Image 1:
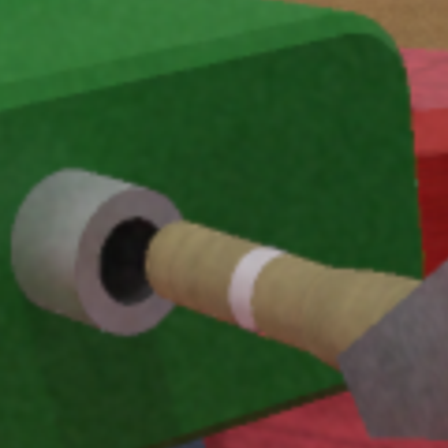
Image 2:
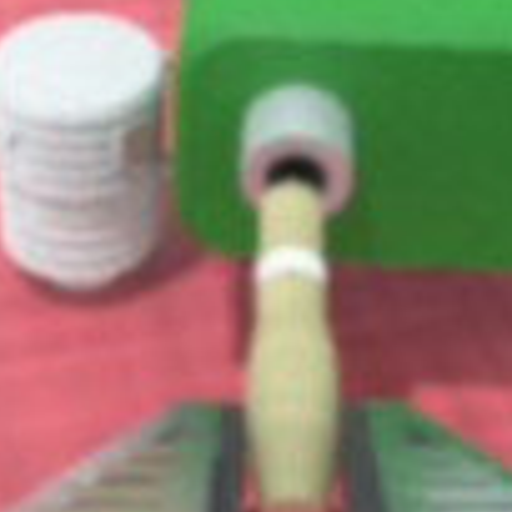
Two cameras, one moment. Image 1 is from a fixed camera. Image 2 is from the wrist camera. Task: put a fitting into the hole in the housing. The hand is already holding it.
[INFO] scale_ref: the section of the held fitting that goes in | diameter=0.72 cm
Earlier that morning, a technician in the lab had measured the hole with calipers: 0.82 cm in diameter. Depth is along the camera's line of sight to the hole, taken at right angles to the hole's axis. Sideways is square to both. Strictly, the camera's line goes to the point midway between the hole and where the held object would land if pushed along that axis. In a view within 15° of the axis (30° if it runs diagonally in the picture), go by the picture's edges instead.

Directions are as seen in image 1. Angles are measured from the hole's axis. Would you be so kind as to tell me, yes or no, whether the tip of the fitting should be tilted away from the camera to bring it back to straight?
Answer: Yes
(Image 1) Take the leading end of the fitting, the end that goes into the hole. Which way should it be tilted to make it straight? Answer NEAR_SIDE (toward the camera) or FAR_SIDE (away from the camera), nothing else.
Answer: FAR_SIDE
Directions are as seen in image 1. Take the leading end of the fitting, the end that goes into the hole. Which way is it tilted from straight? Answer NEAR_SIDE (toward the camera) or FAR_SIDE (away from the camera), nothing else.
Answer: NEAR_SIDE
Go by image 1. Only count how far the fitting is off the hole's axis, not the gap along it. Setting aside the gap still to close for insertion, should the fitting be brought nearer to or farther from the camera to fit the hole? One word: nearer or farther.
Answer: farther
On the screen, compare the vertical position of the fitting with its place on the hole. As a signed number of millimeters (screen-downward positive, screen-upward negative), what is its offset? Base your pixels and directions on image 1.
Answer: -1.3 mm
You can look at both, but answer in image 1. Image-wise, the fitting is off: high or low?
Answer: High
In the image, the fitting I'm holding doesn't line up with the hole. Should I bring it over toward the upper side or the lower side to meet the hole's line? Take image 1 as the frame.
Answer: lower
